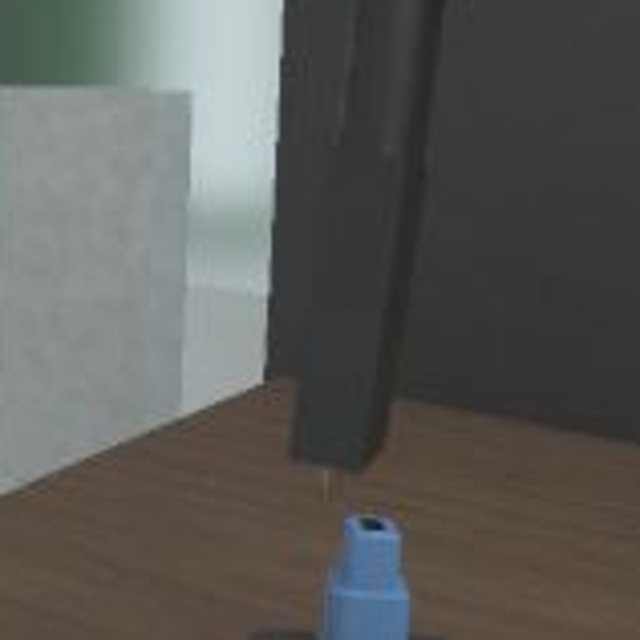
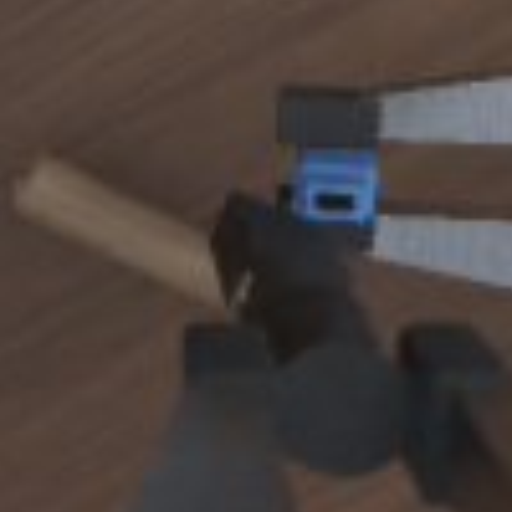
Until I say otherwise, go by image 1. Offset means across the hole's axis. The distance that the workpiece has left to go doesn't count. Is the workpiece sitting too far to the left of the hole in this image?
Yes
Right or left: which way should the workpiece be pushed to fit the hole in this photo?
It should be pushed to the right.
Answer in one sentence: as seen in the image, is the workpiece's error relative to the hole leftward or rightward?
Its error is leftward.
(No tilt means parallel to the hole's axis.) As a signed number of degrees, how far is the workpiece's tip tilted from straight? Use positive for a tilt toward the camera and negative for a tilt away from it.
-7°
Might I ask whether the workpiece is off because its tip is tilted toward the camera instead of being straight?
No
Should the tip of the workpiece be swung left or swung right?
It should be swung right.
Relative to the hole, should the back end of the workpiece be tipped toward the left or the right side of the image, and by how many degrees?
Toward the left side, 5 degrees
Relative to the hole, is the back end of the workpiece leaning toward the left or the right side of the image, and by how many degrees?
Toward the right side, 5 degrees
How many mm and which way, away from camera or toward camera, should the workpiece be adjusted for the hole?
10 mm toward the camera.
